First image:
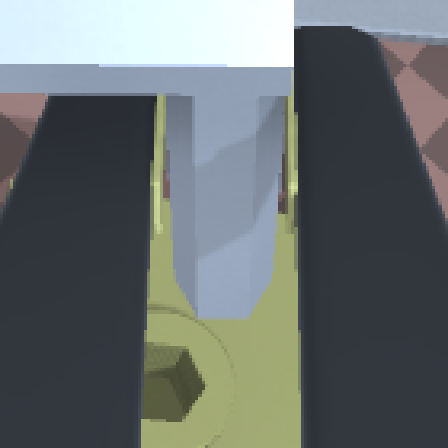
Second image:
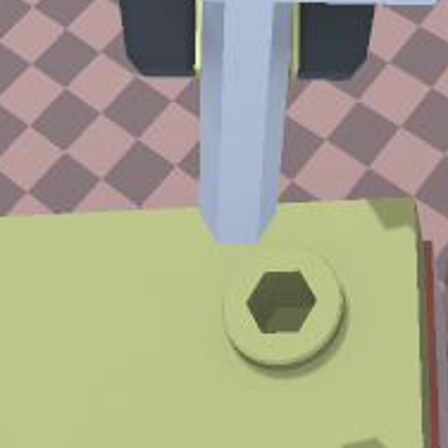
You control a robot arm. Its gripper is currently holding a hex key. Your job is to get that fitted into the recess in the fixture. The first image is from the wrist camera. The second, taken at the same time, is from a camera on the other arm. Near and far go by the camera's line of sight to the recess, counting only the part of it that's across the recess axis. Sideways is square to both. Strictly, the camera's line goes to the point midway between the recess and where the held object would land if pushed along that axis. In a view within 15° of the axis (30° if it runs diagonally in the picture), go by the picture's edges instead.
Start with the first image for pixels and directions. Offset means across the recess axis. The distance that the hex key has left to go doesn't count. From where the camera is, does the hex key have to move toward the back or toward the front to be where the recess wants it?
front

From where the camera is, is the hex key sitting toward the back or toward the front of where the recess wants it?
back

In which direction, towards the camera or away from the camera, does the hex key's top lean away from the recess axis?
towards

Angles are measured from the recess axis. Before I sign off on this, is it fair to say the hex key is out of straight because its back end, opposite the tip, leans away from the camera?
No

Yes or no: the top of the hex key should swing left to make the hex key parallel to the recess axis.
no

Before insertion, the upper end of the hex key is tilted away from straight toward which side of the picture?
Left

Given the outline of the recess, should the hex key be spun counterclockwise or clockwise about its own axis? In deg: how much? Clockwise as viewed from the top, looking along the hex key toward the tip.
2° clockwise
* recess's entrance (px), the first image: (161, 382)
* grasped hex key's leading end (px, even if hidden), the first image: (223, 279)
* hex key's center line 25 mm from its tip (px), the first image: (224, 177)
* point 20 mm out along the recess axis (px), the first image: (196, 323)
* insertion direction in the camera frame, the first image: [-0.25, 0.46, 0.85]
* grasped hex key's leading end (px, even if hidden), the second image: (237, 214)
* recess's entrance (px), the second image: (281, 301)
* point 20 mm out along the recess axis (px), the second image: (256, 232)
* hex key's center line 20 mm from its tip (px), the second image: (241, 127)
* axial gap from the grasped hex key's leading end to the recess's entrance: 28 mm
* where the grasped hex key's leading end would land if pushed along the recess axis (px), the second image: (274, 314)
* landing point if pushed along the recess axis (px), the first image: (170, 367)

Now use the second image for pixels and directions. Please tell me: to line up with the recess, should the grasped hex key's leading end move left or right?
right

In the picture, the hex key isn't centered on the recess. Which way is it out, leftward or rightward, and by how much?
Leftward, 1 mm
